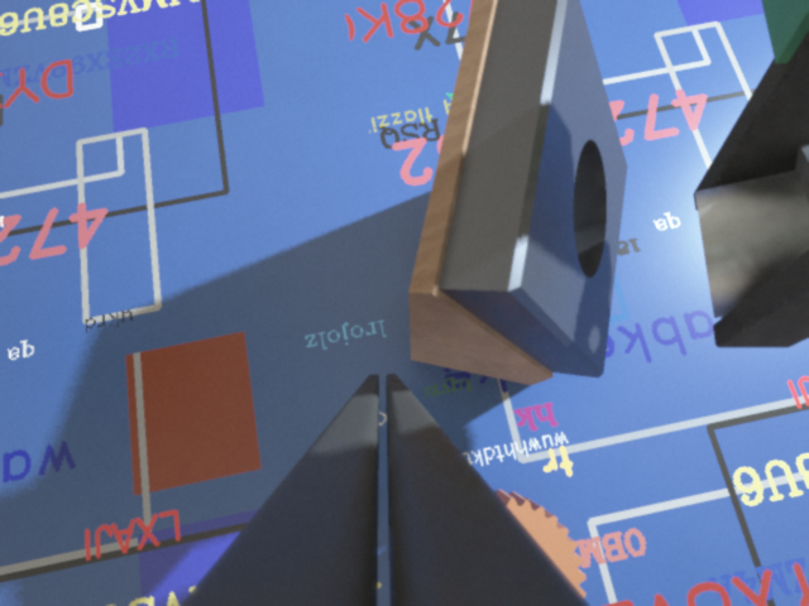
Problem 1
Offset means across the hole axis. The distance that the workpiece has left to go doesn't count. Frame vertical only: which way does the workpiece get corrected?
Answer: Toward the top
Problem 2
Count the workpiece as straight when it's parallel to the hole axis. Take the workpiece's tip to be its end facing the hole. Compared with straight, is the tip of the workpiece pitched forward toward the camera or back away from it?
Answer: The tip is pitched forward toward the camera.
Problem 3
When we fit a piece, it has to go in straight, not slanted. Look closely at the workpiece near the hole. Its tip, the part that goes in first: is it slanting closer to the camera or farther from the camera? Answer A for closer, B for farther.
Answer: A
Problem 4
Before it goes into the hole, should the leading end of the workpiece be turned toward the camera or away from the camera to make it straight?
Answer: away
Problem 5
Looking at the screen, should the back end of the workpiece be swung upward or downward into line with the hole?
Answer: downward
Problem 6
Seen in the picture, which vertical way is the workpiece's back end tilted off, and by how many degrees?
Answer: Up, 10°
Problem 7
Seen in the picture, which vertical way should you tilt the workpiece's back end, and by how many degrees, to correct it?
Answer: Down, 10°
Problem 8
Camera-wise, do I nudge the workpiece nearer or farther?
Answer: nearer
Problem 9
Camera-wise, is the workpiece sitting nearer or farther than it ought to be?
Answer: farther
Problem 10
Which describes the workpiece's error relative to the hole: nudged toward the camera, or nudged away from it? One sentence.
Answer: It's nudged away from the camera.
